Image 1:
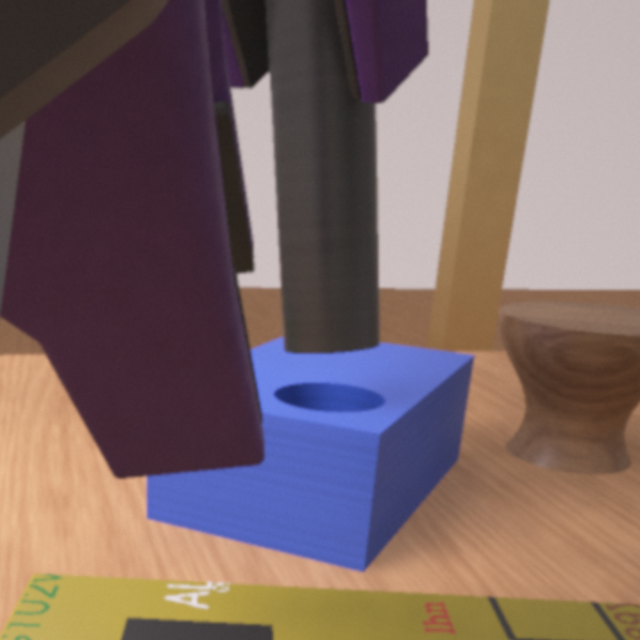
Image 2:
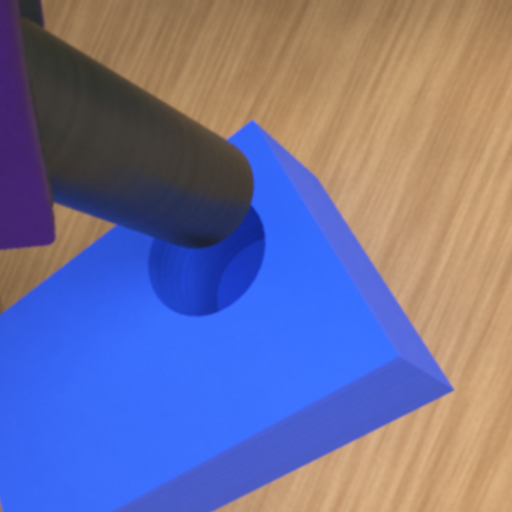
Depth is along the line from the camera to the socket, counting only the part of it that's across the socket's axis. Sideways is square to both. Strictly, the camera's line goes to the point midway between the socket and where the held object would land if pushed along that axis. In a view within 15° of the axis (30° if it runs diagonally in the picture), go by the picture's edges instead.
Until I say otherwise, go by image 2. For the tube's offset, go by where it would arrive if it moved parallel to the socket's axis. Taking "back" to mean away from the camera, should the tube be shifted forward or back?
back

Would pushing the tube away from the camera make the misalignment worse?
No

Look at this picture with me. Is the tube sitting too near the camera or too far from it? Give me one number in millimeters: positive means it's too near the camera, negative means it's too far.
+1.2 mm

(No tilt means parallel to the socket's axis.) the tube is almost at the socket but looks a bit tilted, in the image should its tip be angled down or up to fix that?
its tip should be angled down.

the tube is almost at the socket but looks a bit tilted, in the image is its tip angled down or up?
its tip is angled up.

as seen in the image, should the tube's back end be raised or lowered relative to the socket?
it should be raised.

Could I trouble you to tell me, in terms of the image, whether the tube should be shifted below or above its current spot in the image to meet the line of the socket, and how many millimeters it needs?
Below, 8.6 mm

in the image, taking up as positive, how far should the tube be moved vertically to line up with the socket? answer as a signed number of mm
-8.6 mm

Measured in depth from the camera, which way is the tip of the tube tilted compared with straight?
Away from the camera

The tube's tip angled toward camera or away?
away

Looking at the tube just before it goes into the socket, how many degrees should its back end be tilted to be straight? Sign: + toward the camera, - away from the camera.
-6.6°
